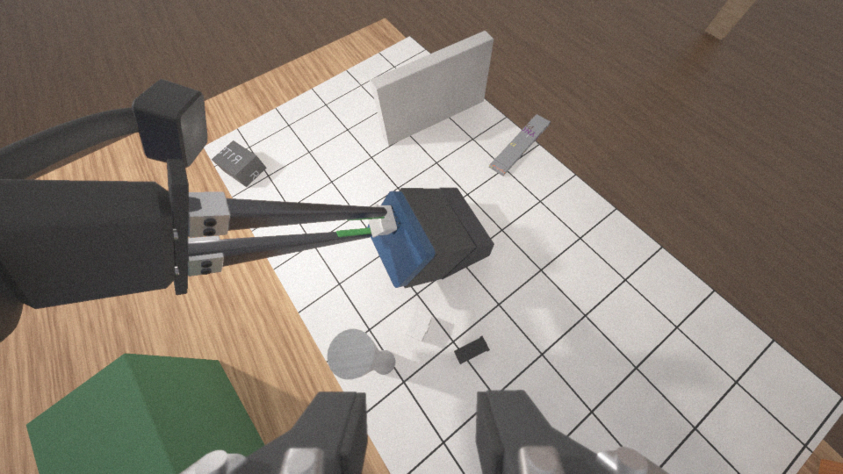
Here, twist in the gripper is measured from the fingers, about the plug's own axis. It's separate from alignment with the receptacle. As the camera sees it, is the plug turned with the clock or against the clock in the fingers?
with
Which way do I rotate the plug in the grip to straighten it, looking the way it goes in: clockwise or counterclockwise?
counterclockwise
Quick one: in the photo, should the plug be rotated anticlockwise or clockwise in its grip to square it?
It should be rotated anticlockwise in its grip.
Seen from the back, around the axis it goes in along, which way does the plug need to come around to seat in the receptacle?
Counterclockwise
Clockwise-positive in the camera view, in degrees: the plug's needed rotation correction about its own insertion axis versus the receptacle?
-18°
